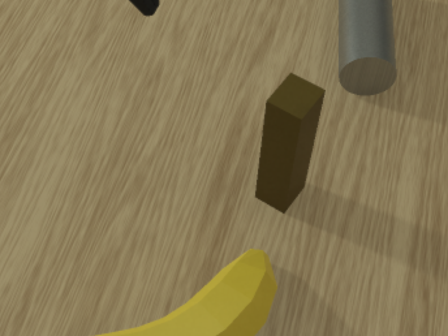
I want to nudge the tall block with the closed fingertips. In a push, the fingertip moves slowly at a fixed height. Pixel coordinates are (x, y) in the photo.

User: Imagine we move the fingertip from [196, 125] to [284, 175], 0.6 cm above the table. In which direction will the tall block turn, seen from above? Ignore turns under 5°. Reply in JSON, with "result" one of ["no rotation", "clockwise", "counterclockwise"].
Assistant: {"result": "clockwise"}
